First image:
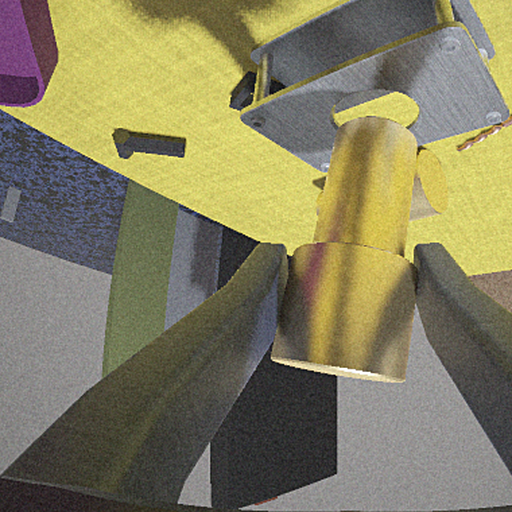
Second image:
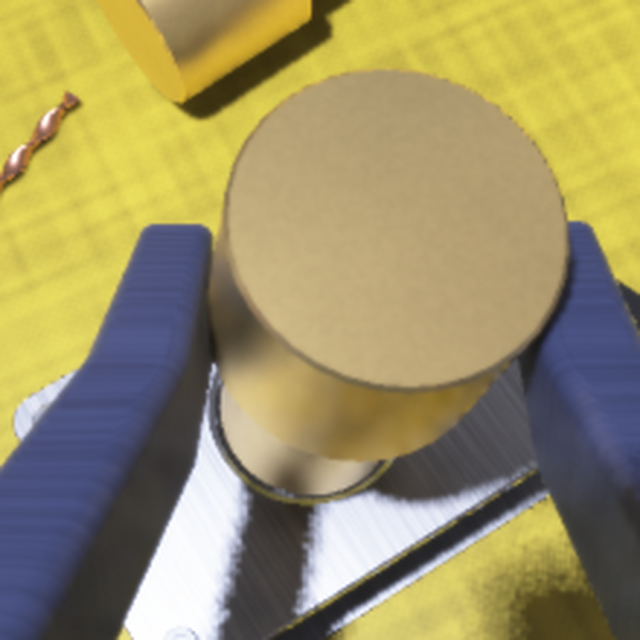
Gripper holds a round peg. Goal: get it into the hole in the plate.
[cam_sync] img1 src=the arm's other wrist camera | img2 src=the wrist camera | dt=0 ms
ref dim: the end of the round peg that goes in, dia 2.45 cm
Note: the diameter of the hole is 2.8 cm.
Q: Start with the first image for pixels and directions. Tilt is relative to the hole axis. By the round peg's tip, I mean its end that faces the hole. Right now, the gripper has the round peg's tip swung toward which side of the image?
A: Right
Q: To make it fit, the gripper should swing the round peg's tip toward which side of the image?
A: Left
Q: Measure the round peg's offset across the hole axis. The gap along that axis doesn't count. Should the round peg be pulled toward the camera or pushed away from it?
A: pushed
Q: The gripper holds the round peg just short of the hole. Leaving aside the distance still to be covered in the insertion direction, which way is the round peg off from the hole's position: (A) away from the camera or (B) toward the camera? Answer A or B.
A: B
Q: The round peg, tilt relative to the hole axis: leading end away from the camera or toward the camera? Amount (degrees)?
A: Away, 3°
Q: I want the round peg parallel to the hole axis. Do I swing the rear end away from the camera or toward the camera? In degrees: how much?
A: Away, 3°
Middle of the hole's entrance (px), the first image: (376, 118)
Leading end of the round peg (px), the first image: (377, 136)
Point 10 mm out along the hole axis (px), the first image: (377, 144)
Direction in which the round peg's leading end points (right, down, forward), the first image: [0.16, -0.89, 0.42]
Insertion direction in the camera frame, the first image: [0.00, -0.92, 0.39]
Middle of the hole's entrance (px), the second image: (308, 405)
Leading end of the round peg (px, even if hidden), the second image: (306, 411)
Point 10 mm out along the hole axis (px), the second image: (305, 383)
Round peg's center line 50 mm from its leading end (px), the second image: (366, 289)
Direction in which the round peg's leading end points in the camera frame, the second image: [-0.10, 0.32, 0.94]
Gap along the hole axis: 0.0096 m
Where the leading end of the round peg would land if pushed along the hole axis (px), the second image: (309, 431)
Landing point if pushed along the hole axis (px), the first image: (376, 110)
